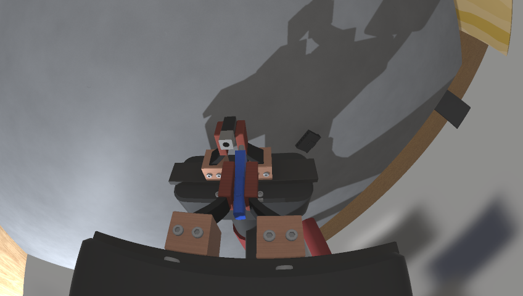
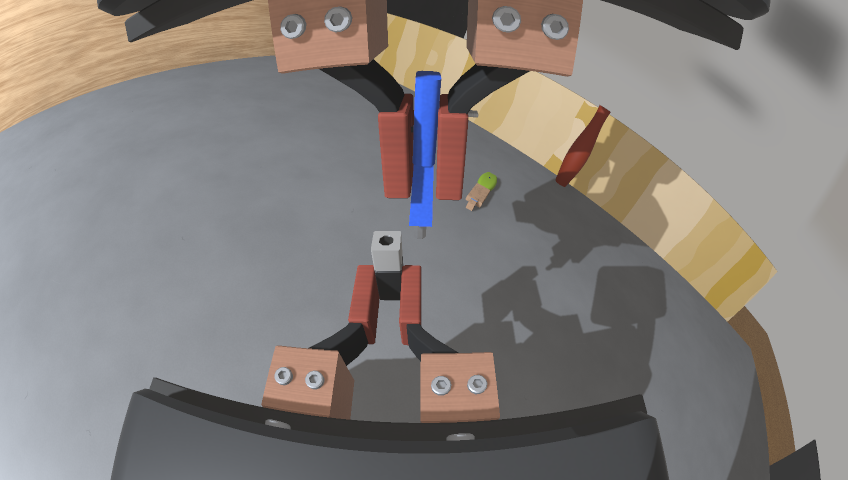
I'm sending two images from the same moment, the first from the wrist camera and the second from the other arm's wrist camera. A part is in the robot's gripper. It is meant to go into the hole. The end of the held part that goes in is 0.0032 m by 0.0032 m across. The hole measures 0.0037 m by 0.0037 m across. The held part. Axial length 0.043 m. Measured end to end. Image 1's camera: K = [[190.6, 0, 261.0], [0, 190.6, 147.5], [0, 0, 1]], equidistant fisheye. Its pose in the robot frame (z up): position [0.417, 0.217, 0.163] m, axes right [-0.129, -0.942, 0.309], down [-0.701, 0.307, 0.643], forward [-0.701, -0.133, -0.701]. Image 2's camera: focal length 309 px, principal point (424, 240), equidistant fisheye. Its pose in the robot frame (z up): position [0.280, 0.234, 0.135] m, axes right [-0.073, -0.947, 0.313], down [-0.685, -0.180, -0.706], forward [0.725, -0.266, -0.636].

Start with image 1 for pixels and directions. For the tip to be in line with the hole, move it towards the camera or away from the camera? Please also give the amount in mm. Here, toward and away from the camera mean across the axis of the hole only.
away, 2.4 mm
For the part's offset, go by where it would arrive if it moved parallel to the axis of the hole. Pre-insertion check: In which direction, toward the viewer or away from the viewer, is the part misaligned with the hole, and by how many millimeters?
Toward the viewer, 2.4 mm
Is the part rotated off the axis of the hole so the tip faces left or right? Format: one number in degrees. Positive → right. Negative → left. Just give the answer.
-2.7
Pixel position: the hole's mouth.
(226, 144)
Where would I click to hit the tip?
(241, 146)
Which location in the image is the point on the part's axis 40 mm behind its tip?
(239, 209)
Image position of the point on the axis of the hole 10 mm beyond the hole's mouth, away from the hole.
(223, 157)
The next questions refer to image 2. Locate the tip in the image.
(419, 235)
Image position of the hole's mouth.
(386, 240)
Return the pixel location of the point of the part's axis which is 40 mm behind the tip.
(427, 89)
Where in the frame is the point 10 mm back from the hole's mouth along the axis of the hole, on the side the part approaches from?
(383, 212)
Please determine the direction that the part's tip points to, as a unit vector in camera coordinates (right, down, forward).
[-0.05, 0.72, 0.69]
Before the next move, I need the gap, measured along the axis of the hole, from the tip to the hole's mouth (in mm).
2.1 mm
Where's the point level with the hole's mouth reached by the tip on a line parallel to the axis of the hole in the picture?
(419, 240)
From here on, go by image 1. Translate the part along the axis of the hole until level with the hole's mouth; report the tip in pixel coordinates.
(241, 144)
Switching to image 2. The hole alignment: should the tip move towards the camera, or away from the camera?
away
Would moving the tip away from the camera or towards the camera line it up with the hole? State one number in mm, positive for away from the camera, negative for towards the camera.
1.0
